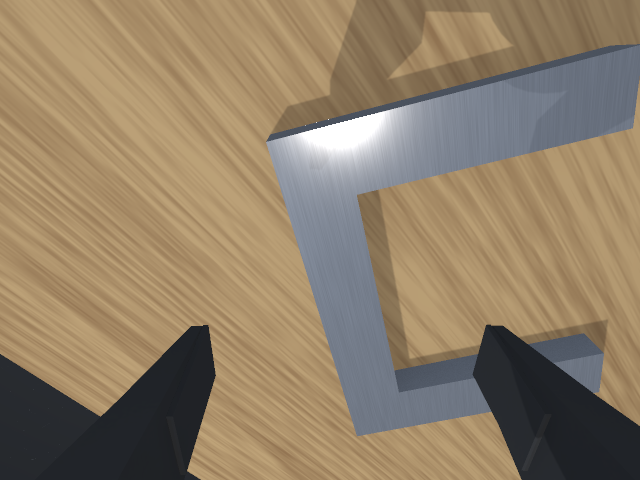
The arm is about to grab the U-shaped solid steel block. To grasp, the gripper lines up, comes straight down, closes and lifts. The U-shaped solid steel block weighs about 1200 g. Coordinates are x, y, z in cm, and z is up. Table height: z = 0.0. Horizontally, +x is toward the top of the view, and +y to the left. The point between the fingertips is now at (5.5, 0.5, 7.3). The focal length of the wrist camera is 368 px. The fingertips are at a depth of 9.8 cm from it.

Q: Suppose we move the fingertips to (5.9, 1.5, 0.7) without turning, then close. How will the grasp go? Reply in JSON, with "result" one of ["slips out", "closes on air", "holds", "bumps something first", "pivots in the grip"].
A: {"result": "pivots in the grip"}

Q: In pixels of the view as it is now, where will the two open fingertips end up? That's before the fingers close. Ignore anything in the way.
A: (225, 232) and (393, 233)
